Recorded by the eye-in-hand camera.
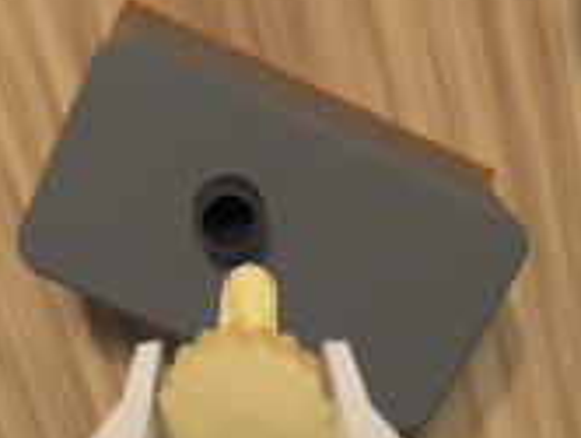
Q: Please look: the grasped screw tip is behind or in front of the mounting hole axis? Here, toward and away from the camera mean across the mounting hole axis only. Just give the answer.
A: Behind
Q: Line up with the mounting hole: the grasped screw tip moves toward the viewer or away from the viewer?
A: Toward
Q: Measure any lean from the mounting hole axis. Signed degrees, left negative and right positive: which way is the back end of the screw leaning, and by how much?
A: -2°
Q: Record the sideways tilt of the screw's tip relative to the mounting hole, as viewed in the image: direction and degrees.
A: Right, 2°
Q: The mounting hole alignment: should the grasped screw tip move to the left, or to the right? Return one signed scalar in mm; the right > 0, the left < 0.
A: -2.8
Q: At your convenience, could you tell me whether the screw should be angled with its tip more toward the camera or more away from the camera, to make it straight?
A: Toward
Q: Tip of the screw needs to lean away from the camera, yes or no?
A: No
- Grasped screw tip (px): [249, 289]
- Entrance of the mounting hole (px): [229, 221]
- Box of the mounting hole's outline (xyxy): [202, 195, 256, 247]
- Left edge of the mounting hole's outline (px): [202, 222]
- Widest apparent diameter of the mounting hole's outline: 54 px
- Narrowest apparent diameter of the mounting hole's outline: 52 px
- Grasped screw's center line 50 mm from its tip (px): [244, 410]
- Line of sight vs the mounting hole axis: 15 deg
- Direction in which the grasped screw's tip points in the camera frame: [0.05, -0.30, 0.95]
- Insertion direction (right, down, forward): [0.02, -0.34, 0.94]
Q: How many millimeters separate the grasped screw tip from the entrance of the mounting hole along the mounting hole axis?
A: Can't tell exactly from nearly end-on: about 22 to 43 mm. A side view would help.
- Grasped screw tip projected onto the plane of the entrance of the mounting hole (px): [246, 238]
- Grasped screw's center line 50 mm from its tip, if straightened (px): [258, 430]
